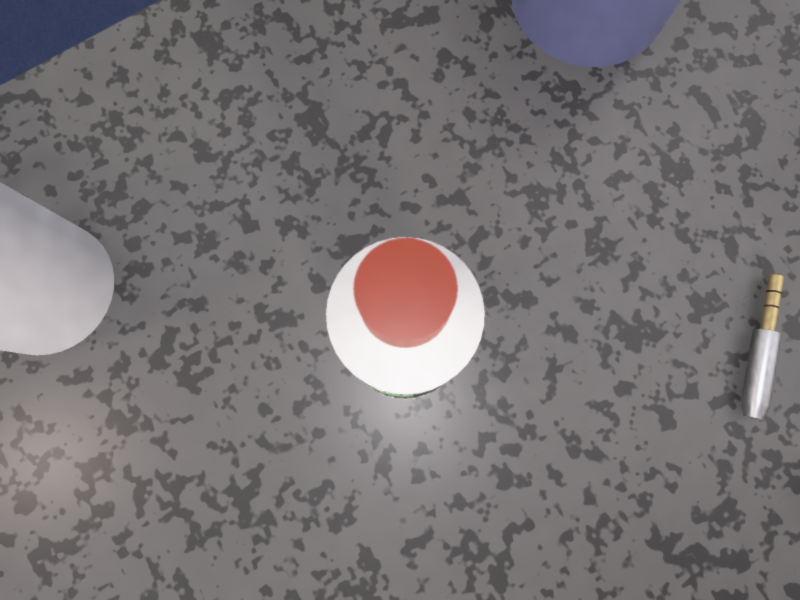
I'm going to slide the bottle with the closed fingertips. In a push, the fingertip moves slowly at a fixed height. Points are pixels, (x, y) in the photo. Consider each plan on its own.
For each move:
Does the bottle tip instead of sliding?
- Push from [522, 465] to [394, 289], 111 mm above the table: Yes
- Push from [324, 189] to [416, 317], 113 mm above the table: Yes
